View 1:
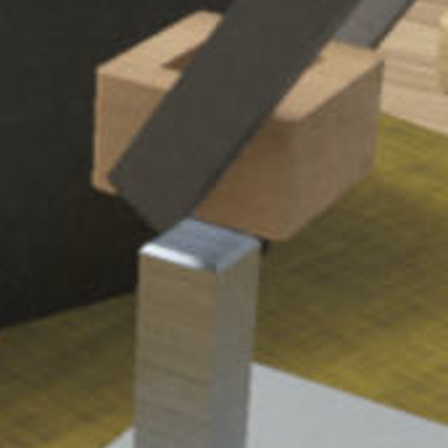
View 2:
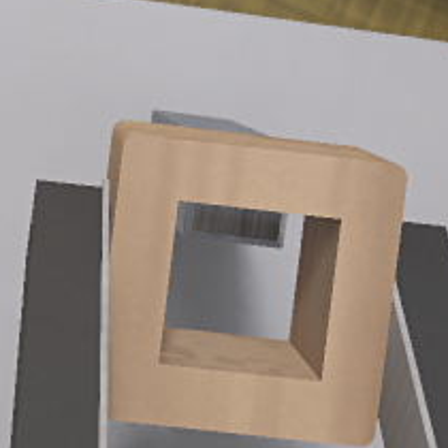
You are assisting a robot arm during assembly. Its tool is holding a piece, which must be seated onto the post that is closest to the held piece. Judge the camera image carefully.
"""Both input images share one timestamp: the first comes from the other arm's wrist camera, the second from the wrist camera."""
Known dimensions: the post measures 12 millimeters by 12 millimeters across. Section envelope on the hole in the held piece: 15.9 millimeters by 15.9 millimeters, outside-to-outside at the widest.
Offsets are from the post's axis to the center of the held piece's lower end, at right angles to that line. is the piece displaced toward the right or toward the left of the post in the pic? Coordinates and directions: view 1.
toward the right
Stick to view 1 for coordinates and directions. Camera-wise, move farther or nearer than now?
Farther
